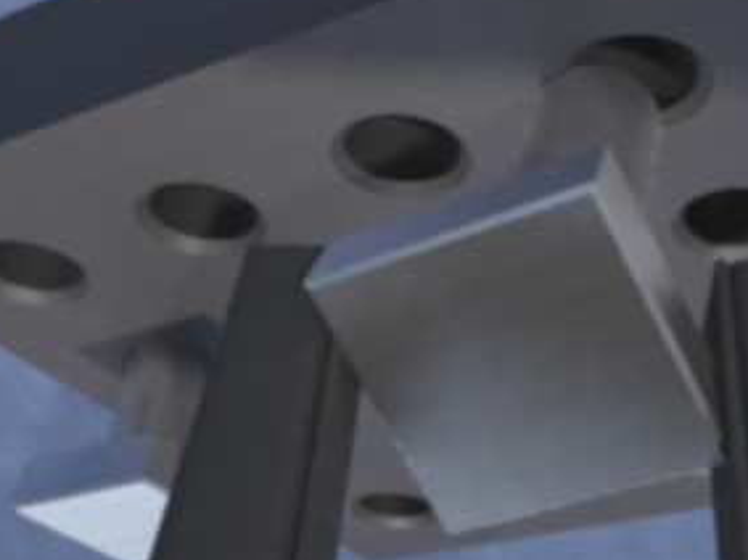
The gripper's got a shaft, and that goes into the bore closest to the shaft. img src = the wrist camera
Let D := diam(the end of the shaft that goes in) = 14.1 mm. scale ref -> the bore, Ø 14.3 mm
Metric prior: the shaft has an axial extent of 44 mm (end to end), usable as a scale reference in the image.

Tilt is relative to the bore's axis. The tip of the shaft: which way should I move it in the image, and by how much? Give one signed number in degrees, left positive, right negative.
7°
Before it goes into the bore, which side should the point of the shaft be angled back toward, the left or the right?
It should be angled back toward the left.
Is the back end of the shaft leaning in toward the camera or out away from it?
toward
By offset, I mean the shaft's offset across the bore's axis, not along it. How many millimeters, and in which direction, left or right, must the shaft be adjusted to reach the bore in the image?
4 mm, right
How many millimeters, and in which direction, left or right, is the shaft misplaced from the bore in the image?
4 mm, left
